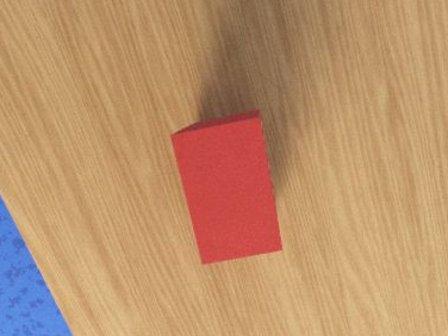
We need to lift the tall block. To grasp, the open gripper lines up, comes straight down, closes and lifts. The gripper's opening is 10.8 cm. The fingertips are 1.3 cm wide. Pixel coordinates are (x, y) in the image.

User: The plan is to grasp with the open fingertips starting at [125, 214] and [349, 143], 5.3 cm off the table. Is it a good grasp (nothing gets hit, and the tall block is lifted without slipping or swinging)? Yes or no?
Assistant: Yes
